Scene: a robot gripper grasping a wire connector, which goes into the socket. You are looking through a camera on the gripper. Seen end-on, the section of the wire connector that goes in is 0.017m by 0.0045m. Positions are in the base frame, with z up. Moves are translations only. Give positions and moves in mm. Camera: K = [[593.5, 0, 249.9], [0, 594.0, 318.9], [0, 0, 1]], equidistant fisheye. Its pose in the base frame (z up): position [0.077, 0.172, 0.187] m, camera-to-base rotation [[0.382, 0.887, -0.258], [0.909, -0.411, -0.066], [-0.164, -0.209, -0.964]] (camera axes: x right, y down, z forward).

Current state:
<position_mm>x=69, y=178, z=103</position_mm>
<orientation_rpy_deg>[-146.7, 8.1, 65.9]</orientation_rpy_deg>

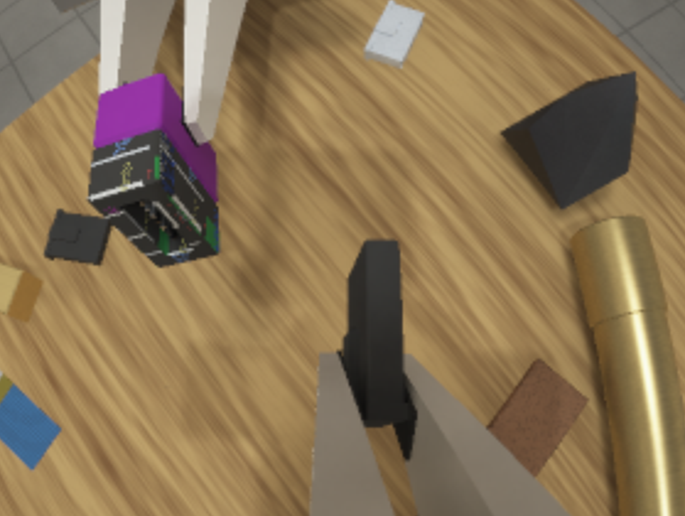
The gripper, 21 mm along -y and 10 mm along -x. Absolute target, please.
x=59, y=157, z=103
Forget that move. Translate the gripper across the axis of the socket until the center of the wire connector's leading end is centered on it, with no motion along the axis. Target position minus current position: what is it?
x=-9, y=-31, z=-6
